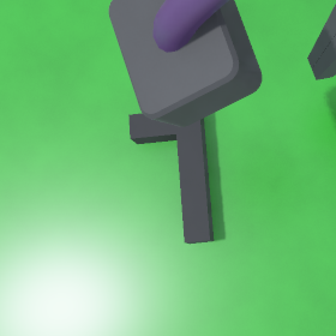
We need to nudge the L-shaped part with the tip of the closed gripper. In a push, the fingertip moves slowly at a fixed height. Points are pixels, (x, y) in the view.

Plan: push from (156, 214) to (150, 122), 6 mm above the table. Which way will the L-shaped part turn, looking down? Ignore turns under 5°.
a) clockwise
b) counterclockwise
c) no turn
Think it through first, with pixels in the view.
In the view, it goes mostly up.
The center of mass is at (184, 163).
The push's line passes left of the center of mass.
Pushing up, left of the center of mass, turns it clockwise.
Answer: a
